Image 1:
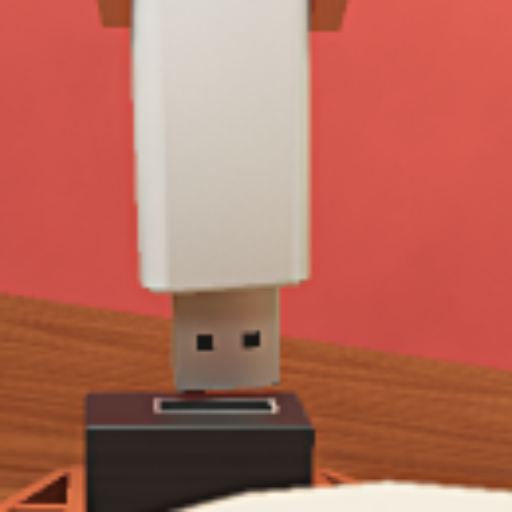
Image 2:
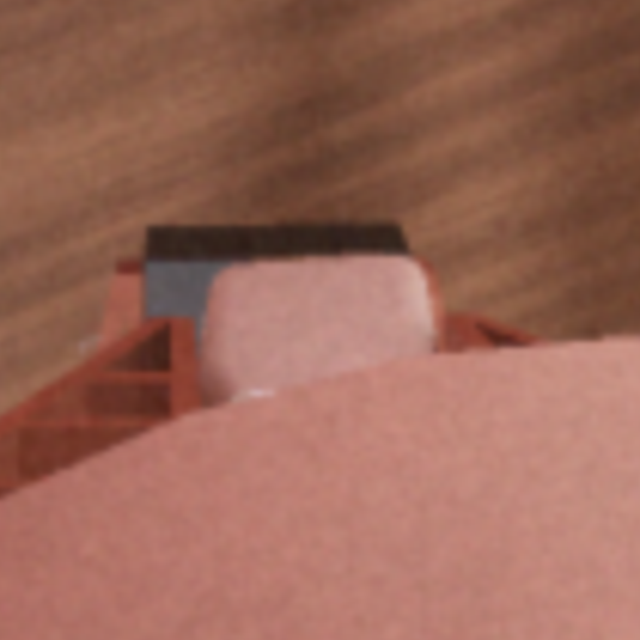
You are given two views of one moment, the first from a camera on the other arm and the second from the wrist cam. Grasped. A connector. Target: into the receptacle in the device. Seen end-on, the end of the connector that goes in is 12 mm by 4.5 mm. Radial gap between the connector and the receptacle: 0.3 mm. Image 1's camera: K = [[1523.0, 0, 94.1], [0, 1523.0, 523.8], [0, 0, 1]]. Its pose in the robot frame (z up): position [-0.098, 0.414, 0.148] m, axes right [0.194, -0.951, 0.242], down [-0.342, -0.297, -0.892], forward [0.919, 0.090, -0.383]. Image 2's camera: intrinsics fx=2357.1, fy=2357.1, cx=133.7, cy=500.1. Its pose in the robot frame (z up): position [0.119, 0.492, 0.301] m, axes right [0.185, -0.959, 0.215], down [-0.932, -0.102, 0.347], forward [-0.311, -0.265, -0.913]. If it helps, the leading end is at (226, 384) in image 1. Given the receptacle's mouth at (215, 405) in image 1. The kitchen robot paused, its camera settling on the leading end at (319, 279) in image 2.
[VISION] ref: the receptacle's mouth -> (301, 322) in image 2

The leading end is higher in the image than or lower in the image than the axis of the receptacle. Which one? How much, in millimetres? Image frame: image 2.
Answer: 4 mm higher
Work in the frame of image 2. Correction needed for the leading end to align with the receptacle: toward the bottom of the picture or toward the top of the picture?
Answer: down
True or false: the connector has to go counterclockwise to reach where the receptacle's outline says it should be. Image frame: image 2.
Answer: False.
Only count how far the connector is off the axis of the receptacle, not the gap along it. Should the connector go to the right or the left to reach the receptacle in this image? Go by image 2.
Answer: The left
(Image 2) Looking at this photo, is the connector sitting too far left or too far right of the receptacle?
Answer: It's sitting too far right.
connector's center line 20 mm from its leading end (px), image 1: (222, 211)
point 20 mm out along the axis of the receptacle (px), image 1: (220, 229)
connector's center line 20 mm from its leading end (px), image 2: (318, 332)
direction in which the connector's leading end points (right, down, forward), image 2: [0.08, -0.31, 0.95]
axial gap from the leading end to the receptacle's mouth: 1 mm
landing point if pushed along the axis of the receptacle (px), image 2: (318, 276)
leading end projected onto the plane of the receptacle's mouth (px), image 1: (225, 395)
